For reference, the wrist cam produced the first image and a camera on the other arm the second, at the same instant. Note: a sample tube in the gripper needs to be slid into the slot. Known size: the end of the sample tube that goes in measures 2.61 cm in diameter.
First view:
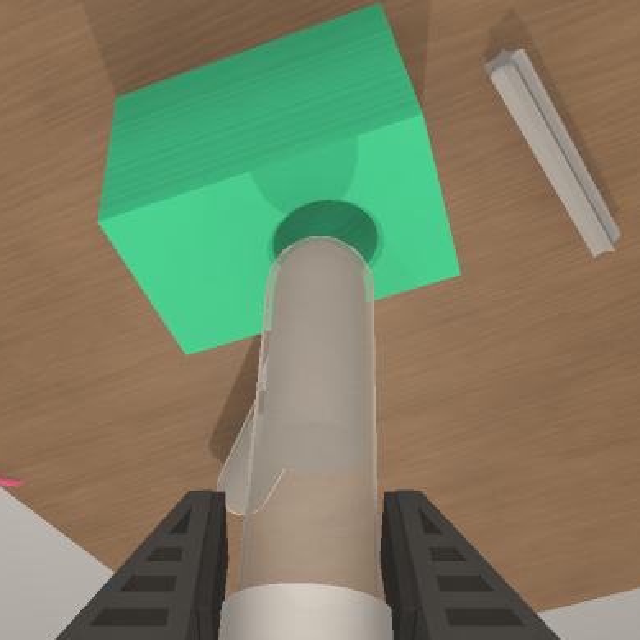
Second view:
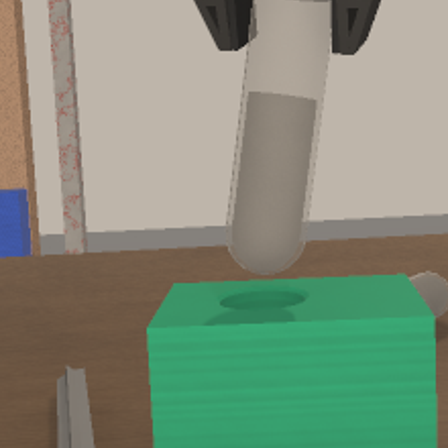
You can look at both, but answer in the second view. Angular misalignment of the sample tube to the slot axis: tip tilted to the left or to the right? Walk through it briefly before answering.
Tip at (261, 273)
50 mm back along its center line: (280, 118)
If it were straight, that would be at (254, 116)
The difference has a component of 25.8 px to the right
At about 3.16 px/mm, that's 25.8 / 3.16 = 8.2 mm
Its rear end leans asin(8.2 / 50) = 9° that way, so its tip points to the left
Answer: left
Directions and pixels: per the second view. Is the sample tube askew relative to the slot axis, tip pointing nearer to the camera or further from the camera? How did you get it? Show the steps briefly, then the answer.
If it were straight, the sample tube would be seen about 77° from end-on
It's seen about 80° from end-on
Its rear end leans 80 - 77 = 3° further from the camera, so its tip points nearer to the camera
Answer: nearer
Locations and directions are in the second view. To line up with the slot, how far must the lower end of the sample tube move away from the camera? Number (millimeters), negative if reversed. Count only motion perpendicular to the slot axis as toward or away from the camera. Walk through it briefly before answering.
The second view: tip at (261, 273), slot at (262, 297)
The first view: tip at (321, 251), slot at (326, 247)
Let g be the gap along the axis, d the offset away from the second view's camera, and s the offset to the right in the second view
s ≈ 0.0 mm
In the second view it looks 7.6 mm out along the axis: 0.97 g + 0.25 d = 7.6
In the first view it looks 1.0 mm out along the axis: 0.65 g + 0.75 d + 0.15 s = 1.0
Solving: g = 9.6 mm, d = -7.0 mm
Answer: +7.0
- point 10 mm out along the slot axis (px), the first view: (330, 271)
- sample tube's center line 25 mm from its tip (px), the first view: (318, 329)
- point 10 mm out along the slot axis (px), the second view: (261, 267)
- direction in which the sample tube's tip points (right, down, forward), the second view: [-0.12, 0.99, 0.04]
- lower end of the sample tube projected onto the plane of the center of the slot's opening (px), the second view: (262, 302)
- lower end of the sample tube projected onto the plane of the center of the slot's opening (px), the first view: (317, 227)
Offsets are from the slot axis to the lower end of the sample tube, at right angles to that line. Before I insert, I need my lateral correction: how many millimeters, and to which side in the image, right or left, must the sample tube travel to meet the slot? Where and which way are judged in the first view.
1.4 mm, right
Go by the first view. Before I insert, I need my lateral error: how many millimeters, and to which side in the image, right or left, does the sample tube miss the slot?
1.4 mm, left
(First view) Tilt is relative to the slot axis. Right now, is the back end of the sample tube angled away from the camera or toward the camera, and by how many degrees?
Away from the camera, 5 degrees
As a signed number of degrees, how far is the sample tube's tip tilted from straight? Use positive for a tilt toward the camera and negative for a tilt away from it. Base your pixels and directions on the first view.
+5°
